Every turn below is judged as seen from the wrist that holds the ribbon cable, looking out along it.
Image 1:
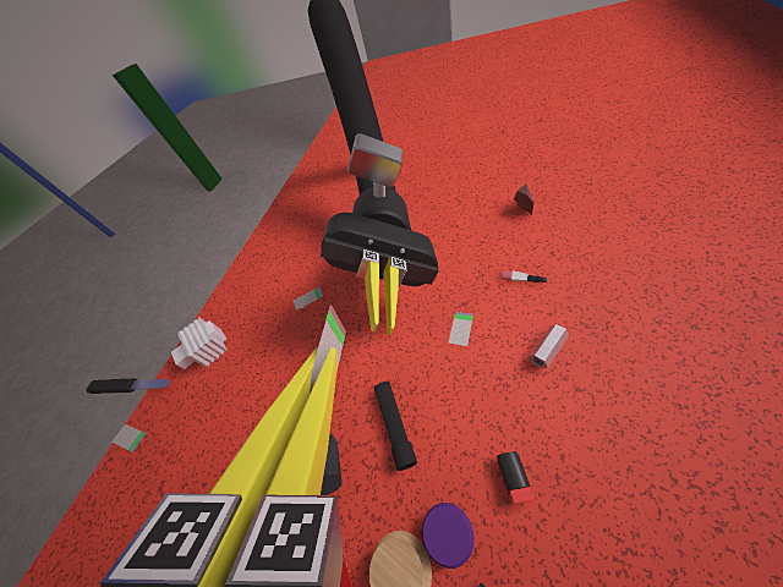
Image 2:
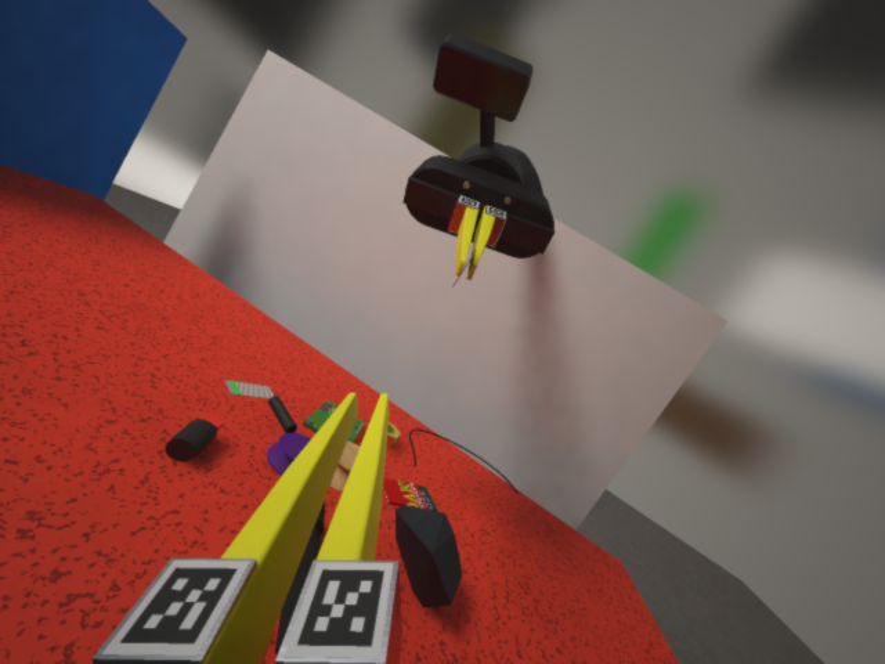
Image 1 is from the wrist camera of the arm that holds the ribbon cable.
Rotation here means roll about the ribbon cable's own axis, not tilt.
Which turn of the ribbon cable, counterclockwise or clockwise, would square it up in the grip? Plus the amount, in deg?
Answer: Clockwise, 13°
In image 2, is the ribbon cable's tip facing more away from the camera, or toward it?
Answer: Toward
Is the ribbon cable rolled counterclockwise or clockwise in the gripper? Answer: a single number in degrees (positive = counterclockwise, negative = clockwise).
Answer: 13
